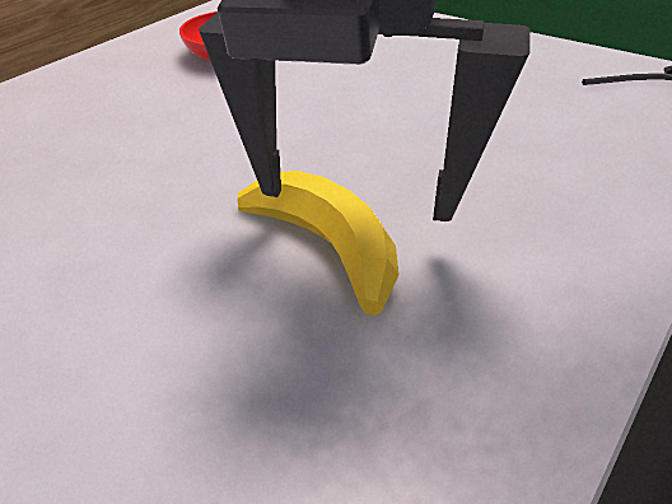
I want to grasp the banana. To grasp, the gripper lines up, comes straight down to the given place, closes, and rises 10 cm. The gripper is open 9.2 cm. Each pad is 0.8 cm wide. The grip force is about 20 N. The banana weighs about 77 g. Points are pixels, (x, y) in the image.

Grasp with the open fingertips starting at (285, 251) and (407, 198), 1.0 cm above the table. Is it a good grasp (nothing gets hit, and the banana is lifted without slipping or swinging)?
Yes.
